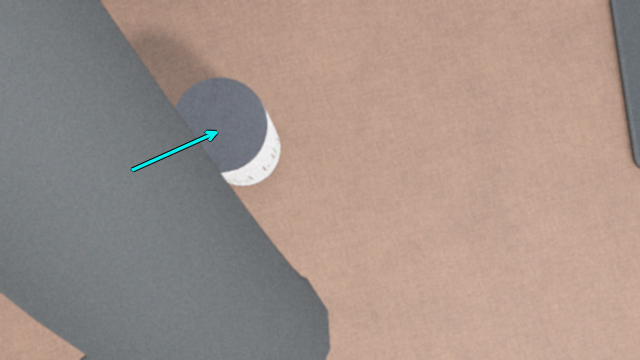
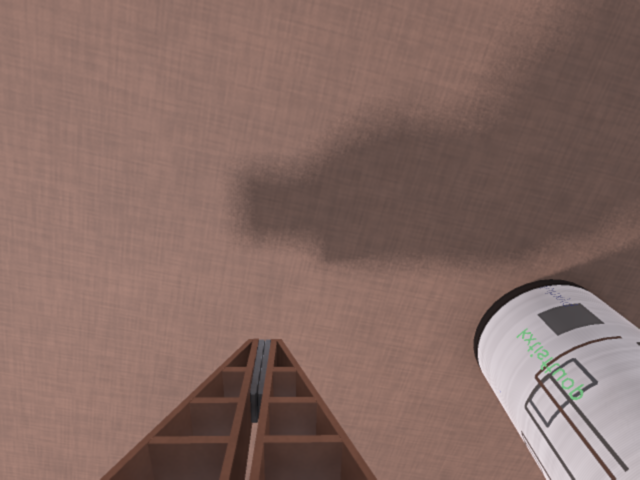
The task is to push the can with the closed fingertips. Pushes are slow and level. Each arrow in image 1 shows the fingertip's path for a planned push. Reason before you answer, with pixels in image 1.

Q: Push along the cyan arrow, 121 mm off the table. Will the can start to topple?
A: Center of mass: [233, 138]
Path: [133, 169] to [215, 132]
The push is 121 mm up, and the edge of the base is 26 mm past the center of mass.
Tipping takes table friction over about 0.2, and most tables have more.
Answer: Yes
